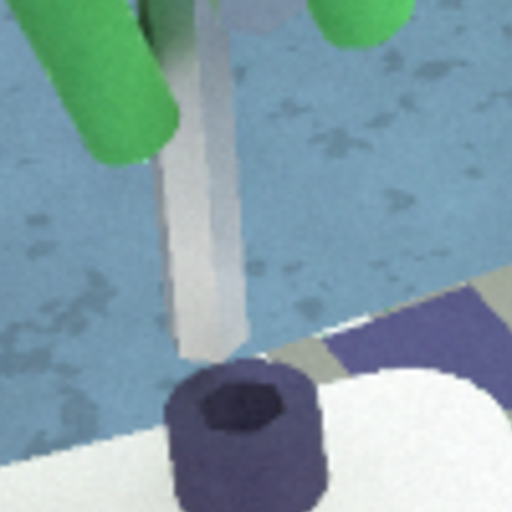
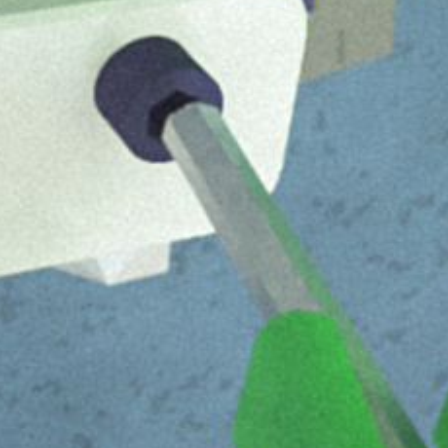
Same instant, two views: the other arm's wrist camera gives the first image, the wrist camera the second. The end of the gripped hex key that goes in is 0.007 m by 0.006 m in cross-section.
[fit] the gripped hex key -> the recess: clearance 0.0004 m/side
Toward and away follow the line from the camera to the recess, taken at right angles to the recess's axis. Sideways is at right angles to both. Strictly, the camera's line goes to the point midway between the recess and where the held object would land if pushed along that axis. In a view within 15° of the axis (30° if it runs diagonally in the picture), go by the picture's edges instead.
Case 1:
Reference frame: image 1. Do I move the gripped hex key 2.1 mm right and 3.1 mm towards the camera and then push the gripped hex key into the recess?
Not yet. Tilt the gripped hex key's tail end 2.1 degrees left and 14.2 degrees away from the camera, pivoting on its leading end. Roll it 2.4 degrees clockwise, as seen from its tail end. Then make that move, and guide it straight in.
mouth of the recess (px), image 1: [242, 406]
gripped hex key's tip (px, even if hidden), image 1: [207, 336]
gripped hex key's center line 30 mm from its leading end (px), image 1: [188, 90]
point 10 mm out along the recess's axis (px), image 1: [229, 312]
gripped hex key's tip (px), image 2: [187, 120]
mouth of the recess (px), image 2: [173, 117]
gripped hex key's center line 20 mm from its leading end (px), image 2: [271, 262]
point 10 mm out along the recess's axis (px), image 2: [215, 164]
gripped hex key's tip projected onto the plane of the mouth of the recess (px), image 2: [165, 95]
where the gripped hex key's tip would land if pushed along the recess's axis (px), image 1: [214, 387]
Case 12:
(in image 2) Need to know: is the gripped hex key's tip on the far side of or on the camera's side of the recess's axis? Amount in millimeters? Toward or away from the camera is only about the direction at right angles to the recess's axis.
camera's side, 3.6 mm
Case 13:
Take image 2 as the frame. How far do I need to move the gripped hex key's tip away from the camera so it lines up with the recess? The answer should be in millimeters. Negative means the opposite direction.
+3.6
